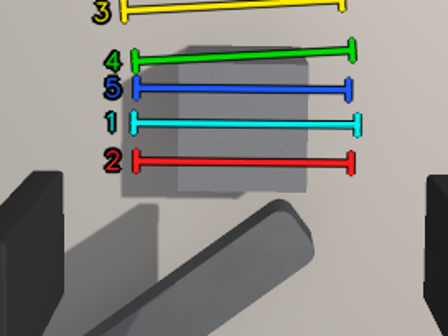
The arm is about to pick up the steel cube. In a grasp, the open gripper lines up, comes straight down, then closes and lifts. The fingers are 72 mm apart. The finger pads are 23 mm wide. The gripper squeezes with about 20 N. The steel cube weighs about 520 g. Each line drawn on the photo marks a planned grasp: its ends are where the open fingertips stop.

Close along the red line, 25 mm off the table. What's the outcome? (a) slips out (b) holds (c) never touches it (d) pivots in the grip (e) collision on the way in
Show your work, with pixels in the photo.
Open fingertips: (136, 161) and (351, 163)
Way in: clear.
The fingers overlap it by 15 mm from their tips.
Width at the pads: 40 mm
Once gripped, the pads press on it head-on.
Weight: about 520 g
Center of mass: (243, 113), 15 mm horizontally from the middle of where it's gripped
The pads can hold that.
Answer: b
